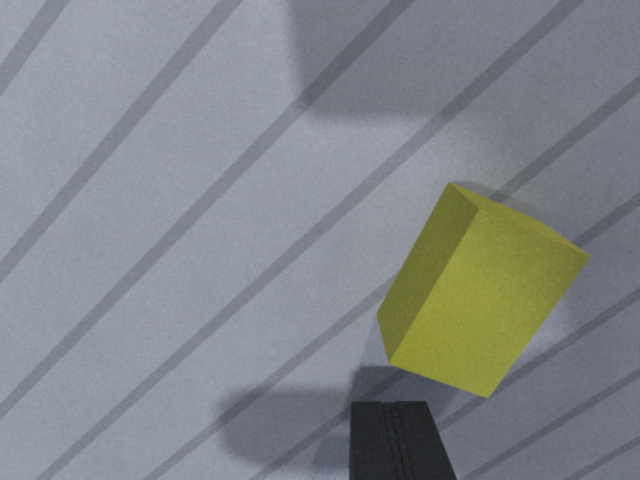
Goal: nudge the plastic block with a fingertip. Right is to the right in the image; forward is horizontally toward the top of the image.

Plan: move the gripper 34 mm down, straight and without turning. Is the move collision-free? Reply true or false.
false

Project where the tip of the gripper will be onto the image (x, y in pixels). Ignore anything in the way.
[370, 355]
